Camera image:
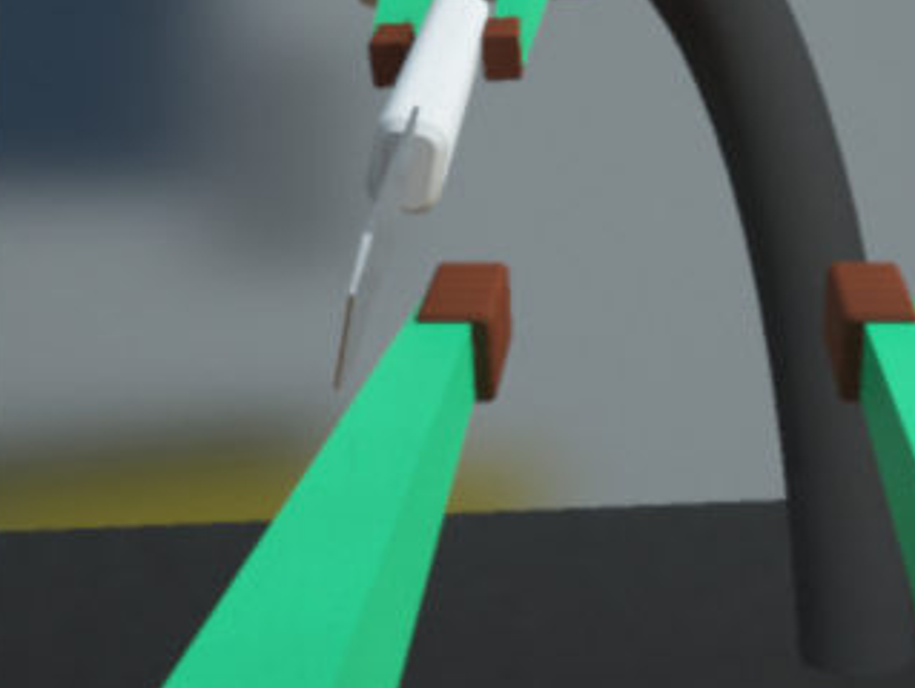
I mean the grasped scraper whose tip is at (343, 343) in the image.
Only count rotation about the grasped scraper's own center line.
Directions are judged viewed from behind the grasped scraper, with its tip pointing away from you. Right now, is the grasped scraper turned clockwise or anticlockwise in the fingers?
anticlockwise
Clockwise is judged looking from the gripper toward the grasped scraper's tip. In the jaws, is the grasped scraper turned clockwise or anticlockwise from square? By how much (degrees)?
anticlockwise, 16 deg
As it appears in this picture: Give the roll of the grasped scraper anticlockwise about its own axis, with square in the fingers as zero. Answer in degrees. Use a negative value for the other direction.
-16
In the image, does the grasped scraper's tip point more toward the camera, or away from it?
toward
